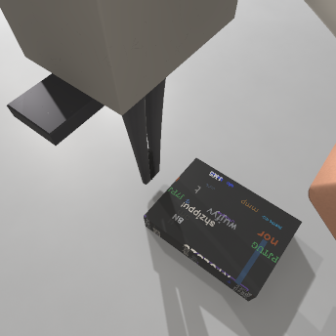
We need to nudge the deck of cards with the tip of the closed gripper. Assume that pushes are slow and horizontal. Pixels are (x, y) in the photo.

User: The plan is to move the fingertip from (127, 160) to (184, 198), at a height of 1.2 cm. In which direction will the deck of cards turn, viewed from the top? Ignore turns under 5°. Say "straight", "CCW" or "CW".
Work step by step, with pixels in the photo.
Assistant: In the photo, it goes mostly right.
The center of mass is at (220, 224).
The push's line passes through the center of mass.
Pushing right, through the center of mass, slides it with almost no turn.
Answer: straight
